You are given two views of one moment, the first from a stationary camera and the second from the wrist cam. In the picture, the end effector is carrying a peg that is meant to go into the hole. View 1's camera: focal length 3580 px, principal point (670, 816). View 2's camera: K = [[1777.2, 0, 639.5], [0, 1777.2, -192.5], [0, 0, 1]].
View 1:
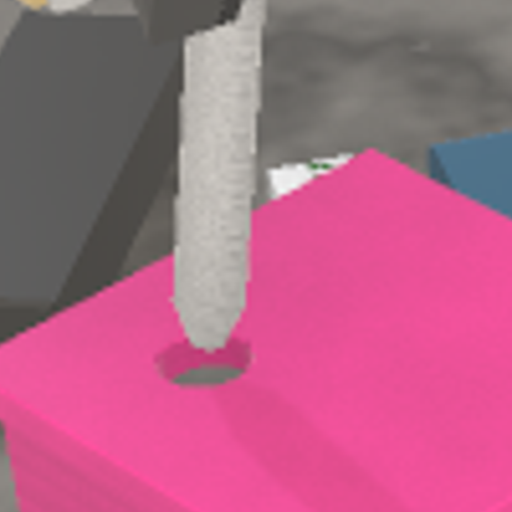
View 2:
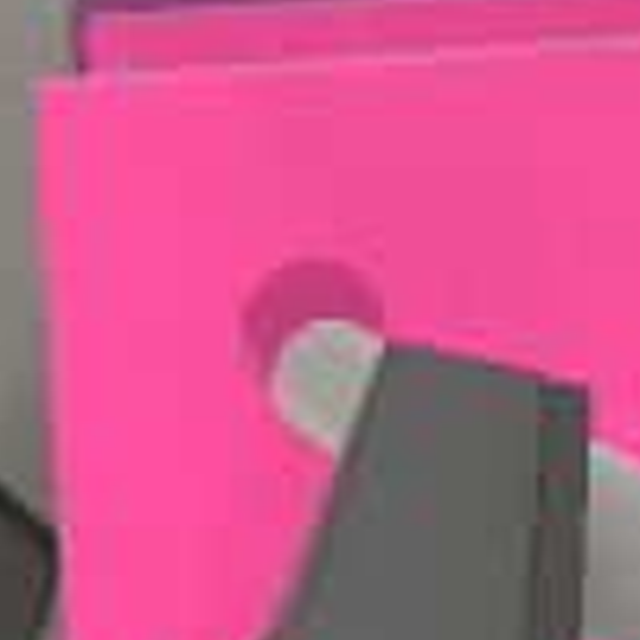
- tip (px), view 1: (206, 344)
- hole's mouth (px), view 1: (204, 358)
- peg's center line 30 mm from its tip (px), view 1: (221, 73)
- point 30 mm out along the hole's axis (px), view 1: (171, 120)
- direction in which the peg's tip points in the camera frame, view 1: [-0.11, 0.91, 0.40]
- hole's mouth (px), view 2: (312, 333)
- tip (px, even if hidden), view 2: (307, 364)
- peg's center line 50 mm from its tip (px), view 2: (623, 552)
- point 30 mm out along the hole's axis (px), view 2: (311, 501)
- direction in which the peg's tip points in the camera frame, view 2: [-0.47, 0.09, 0.88]
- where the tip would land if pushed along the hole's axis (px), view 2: (307, 352)
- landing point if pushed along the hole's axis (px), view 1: (209, 365)
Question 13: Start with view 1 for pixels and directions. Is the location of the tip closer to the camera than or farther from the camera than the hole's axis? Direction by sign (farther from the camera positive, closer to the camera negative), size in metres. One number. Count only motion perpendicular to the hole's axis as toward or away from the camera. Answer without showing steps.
-0.0014
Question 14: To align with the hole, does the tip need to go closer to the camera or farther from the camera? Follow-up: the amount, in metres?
farther, 0.0014 m
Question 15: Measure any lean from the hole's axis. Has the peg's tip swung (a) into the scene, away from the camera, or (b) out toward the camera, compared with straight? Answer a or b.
b
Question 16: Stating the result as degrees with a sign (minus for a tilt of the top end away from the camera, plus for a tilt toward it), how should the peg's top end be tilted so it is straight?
+16°
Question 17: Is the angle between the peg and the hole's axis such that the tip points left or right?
left
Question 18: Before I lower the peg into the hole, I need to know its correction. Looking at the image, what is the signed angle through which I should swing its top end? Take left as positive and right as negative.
11°
